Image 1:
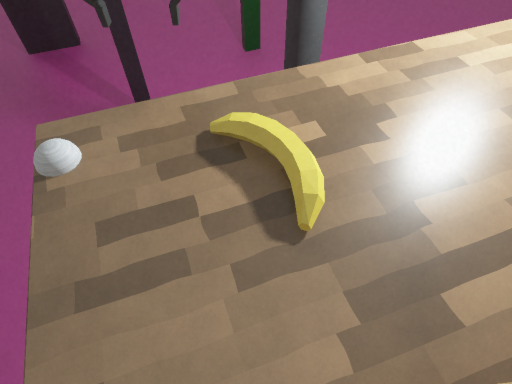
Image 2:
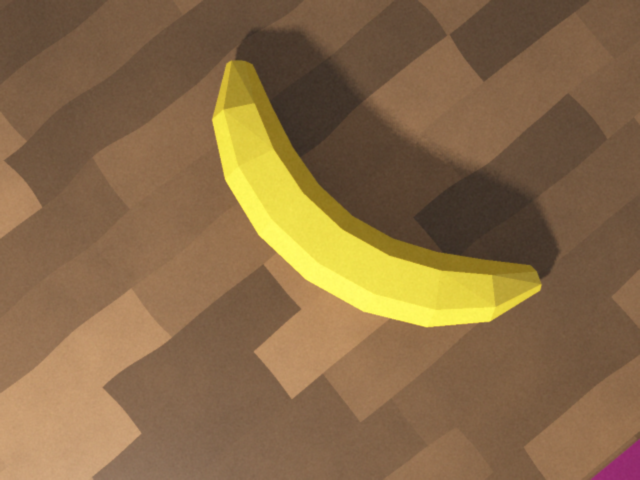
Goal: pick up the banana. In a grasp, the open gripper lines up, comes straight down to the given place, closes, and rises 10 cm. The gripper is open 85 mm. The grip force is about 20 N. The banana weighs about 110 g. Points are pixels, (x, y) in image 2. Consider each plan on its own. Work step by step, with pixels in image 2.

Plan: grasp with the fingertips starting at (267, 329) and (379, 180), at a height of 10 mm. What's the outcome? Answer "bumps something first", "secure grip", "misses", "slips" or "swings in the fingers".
Way in: clear.
The fingers overlap it by 21 mm from their tips.
Width at the pads: 35 mm
Once gripped, the pads press on it head-on.
Weight: about 110 g
Center of mass: (343, 228), 11 mm horizontally from the middle of where it's gripped
The pads can hold that.
Answer: secure grip

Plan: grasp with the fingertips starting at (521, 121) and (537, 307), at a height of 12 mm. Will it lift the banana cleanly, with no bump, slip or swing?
Way in: clear.
The fingers overlap it by 4 mm from their tips.
They meet a corner or a slope.
That's too steep for friction to hold.
Answer: No
